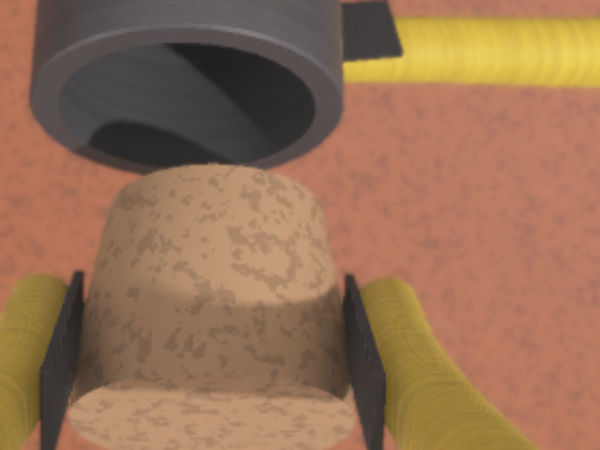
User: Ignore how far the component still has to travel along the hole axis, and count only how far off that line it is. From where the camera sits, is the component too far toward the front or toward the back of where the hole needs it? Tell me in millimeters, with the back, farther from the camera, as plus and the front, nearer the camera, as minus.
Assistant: +9.7 mm
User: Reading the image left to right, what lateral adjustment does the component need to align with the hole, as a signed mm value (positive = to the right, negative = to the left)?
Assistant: -3.6 mm
